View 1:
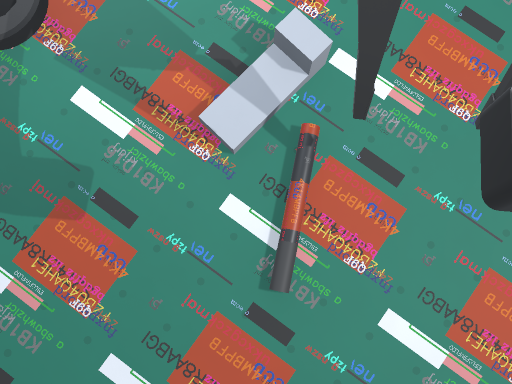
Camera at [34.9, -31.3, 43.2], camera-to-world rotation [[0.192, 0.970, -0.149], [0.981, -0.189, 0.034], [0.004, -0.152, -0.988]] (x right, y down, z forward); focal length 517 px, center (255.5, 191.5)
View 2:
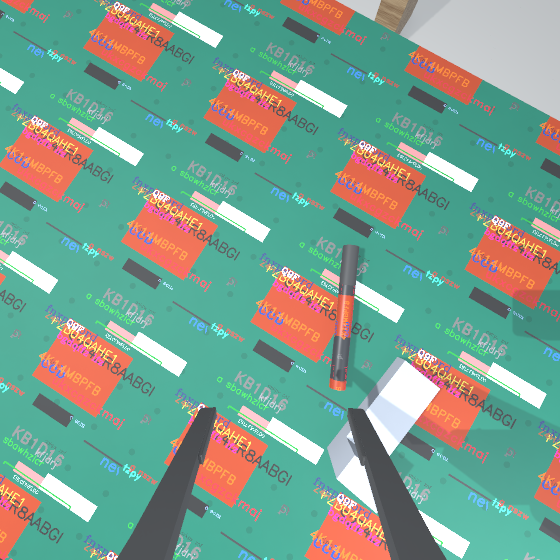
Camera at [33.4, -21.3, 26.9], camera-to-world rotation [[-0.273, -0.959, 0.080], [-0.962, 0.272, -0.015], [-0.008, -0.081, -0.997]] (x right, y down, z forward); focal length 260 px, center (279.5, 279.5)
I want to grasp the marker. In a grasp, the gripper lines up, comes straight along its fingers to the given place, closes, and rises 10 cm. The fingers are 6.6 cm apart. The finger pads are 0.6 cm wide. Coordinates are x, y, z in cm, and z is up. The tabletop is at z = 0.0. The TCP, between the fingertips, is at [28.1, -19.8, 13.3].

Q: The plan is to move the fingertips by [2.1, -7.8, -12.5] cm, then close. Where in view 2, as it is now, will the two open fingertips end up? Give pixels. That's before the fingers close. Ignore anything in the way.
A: [318, 315] and [384, 315]

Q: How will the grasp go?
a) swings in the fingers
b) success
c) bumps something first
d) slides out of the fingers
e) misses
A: b
